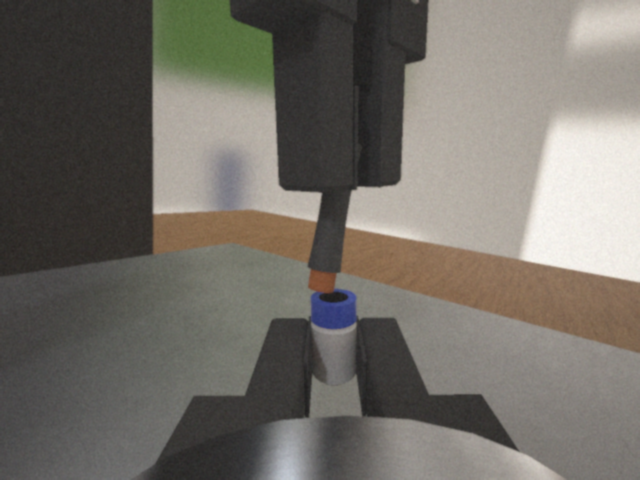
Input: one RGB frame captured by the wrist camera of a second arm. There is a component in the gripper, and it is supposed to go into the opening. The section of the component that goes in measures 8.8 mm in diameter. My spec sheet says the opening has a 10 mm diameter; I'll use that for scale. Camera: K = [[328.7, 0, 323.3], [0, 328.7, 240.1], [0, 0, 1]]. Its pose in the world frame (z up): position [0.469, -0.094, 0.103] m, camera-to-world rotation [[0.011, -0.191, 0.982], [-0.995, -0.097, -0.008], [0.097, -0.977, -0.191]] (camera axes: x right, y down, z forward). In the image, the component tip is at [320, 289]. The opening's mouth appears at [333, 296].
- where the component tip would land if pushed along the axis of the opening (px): [320, 298]
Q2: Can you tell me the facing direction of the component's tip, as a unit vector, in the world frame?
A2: [-0.13, 0.06, -0.99]
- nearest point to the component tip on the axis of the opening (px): [333, 288]
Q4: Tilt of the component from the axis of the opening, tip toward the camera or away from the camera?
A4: toward
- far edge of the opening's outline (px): [333, 291]
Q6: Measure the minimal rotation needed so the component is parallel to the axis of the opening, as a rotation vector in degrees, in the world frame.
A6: [-10, -9, 1]
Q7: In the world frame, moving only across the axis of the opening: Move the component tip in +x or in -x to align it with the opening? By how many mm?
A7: +x, 1 mm
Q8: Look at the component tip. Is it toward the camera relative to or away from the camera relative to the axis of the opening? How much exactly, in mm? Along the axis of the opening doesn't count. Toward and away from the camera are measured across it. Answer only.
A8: toward, 1 mm
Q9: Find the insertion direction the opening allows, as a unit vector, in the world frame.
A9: [0.03, -0.11, -0.99]
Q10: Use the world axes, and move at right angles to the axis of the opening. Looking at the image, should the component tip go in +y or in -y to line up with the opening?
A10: -y
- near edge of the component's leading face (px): [320, 292]
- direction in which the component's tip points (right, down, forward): [-0.16, 0.99, 0.06]
